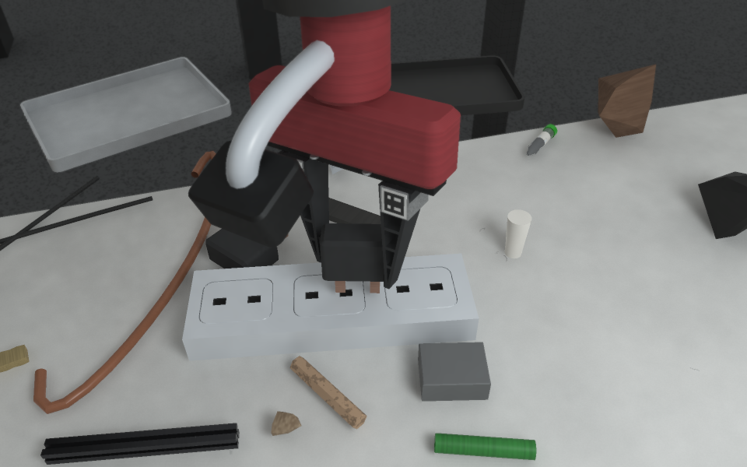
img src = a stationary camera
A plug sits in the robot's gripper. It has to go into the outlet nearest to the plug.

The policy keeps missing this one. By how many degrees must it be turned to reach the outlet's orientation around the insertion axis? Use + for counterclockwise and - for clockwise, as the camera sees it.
6.2°

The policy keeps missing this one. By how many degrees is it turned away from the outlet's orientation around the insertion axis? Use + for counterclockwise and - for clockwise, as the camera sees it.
-6.2°

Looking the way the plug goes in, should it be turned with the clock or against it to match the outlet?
Against it

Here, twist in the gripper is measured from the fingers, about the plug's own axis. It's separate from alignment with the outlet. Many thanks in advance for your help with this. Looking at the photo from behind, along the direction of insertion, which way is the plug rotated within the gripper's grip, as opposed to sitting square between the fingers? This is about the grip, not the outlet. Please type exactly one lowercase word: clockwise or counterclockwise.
counterclockwise

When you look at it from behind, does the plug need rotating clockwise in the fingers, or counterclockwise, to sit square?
clockwise

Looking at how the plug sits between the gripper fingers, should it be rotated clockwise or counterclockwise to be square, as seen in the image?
Clockwise

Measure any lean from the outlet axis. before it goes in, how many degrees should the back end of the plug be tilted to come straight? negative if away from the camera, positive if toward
+1.9°

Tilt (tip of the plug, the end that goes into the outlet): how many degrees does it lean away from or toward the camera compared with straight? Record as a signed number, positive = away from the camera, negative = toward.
-1.9°

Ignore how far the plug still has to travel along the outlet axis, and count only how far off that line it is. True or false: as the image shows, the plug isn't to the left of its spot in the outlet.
True

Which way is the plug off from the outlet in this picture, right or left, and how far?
Right, 19 mm

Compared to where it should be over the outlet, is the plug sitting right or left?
right

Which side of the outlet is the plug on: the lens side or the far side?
the lens side

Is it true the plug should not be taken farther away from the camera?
No
